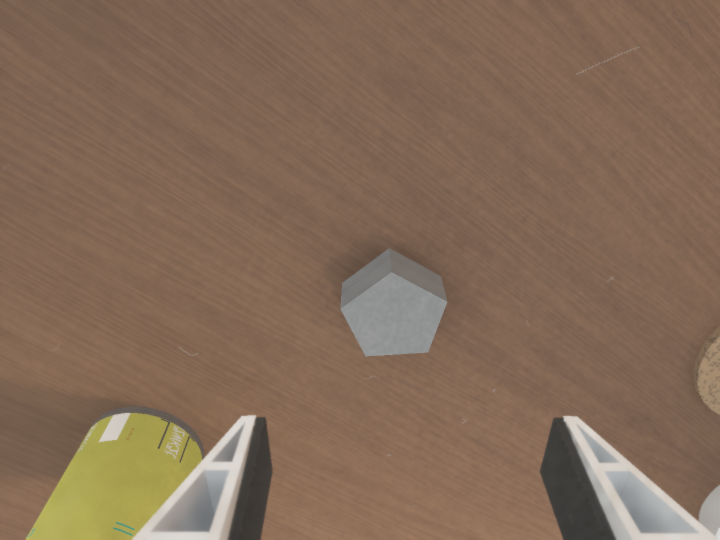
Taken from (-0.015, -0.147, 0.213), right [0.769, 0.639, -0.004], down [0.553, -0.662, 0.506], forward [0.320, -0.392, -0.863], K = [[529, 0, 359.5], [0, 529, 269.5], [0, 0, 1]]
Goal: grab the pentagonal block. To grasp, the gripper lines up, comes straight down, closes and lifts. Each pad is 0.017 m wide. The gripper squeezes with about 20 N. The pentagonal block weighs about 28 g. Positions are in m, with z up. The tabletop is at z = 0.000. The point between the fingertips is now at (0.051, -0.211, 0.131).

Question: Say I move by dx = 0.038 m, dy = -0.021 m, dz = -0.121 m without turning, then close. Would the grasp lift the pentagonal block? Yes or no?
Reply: No

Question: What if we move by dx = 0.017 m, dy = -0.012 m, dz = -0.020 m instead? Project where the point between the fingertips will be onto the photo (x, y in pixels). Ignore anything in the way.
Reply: (419, 436)

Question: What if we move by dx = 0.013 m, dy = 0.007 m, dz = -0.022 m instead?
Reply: (454, 385)

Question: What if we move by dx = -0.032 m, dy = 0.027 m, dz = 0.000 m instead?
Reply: (376, 288)

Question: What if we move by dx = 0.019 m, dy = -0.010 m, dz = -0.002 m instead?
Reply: (436, 493)

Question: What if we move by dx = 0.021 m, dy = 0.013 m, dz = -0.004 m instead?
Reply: (514, 442)

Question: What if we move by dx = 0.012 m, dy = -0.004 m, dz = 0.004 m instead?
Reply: (439, 491)

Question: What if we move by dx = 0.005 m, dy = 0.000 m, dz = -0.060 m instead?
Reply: (406, 304)
